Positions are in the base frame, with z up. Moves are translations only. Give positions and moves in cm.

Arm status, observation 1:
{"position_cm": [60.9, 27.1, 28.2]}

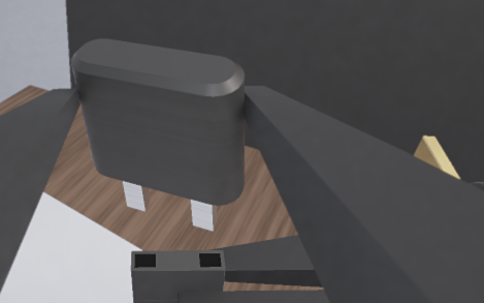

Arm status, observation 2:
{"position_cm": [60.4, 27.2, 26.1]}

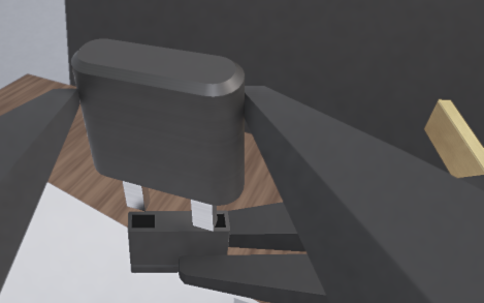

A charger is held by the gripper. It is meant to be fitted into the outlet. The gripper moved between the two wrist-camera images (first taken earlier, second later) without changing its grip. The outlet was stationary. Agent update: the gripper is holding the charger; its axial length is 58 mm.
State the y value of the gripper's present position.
27.2 cm

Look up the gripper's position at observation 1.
[60.9, 27.1, 28.2]
